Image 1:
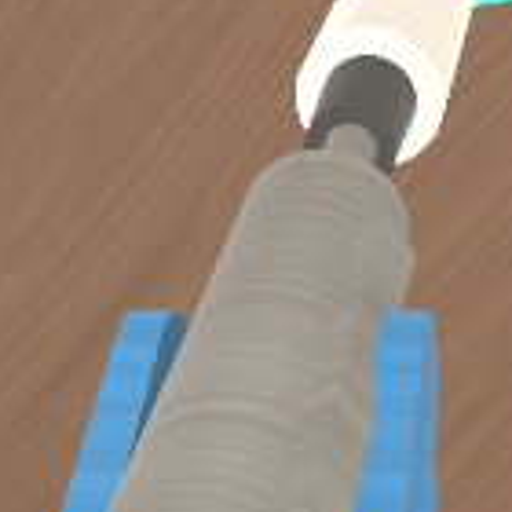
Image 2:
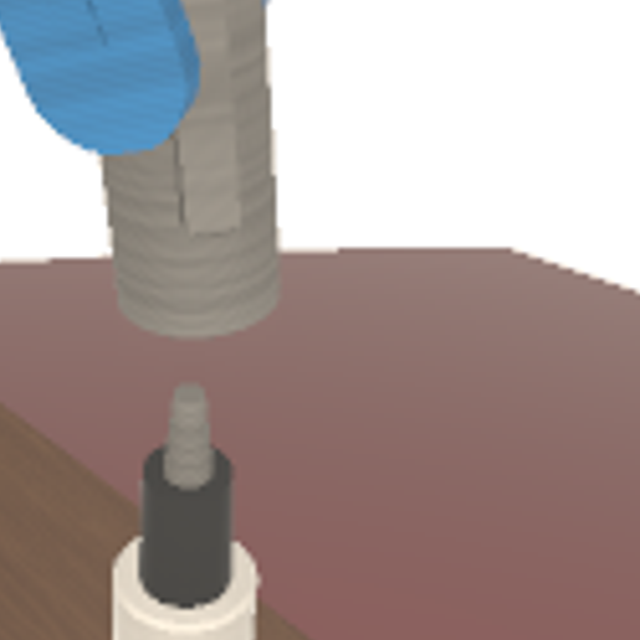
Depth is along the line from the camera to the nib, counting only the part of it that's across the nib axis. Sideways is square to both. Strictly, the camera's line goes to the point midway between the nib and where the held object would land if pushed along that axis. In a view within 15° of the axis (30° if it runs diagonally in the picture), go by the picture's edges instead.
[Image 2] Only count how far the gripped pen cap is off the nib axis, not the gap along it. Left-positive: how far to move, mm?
0.7 mm
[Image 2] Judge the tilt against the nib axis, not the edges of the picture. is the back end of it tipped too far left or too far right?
left
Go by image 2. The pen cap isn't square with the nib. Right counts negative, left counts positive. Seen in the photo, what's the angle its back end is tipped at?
5°
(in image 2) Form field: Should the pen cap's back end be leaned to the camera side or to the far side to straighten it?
The back end should be leaned 3° to the camera side.
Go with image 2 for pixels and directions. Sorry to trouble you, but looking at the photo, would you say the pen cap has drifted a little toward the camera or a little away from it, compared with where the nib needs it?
toward
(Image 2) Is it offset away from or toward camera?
Toward
